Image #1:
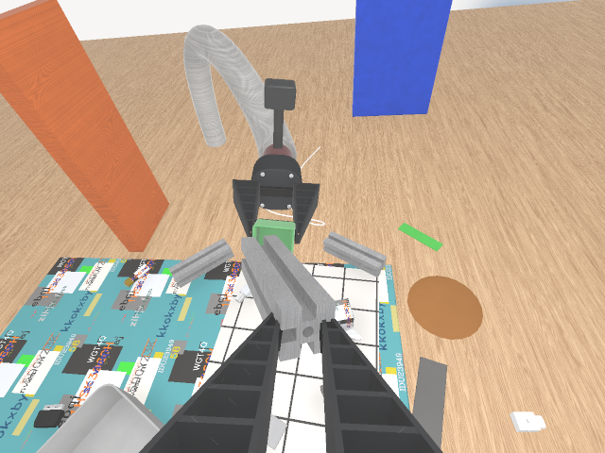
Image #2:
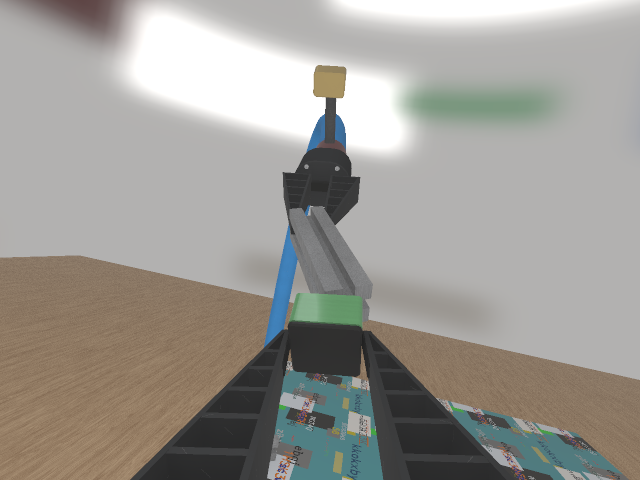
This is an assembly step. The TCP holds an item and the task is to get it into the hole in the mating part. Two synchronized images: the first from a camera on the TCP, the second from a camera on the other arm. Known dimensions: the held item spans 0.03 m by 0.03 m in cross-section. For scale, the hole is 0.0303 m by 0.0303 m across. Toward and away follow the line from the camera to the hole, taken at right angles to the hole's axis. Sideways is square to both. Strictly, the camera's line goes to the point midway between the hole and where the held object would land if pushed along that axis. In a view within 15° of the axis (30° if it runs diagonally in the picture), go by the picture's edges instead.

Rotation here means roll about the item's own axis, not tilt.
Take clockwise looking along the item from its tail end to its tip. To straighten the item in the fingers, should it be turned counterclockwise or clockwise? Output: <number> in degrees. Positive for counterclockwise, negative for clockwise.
0

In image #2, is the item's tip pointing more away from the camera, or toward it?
toward

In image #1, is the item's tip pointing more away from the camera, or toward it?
away
